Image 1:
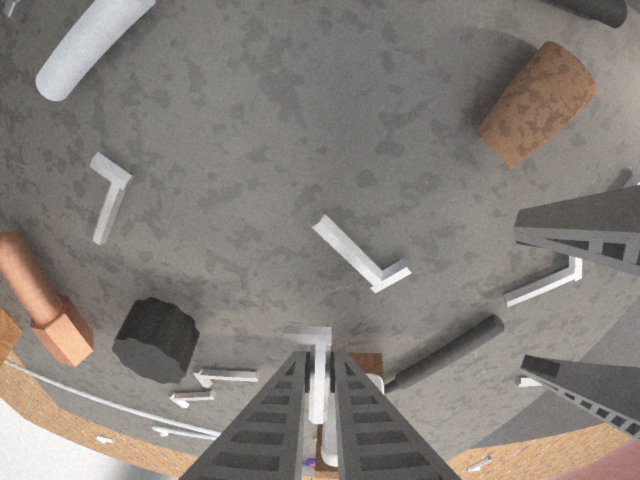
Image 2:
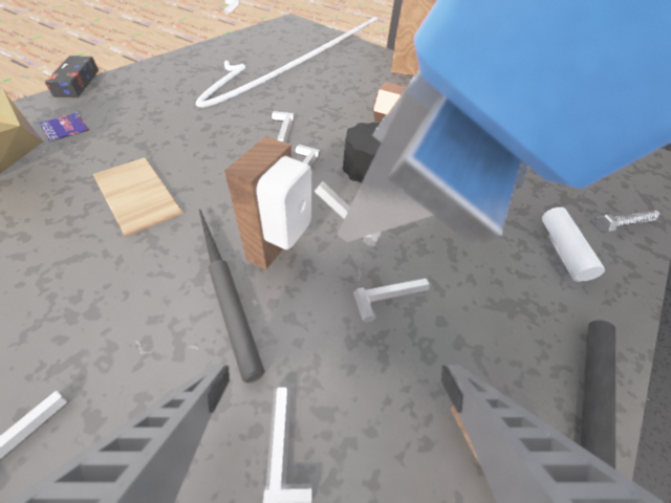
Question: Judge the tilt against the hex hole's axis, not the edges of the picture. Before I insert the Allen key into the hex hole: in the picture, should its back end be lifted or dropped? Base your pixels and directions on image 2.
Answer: Lifted
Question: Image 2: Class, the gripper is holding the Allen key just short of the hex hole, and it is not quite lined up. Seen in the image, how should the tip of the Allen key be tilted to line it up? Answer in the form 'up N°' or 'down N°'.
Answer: down 21°
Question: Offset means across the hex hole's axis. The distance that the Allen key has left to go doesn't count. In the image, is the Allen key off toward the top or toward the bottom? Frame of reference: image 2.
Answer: Top
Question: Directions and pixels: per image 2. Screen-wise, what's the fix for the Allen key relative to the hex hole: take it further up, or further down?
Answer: Take it further down on the screen.
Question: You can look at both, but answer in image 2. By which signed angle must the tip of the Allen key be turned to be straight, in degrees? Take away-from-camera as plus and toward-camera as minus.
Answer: +23°
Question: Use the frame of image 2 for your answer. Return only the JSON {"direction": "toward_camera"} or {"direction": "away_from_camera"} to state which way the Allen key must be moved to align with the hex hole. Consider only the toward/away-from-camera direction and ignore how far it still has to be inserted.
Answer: {"direction": "toward_camera"}
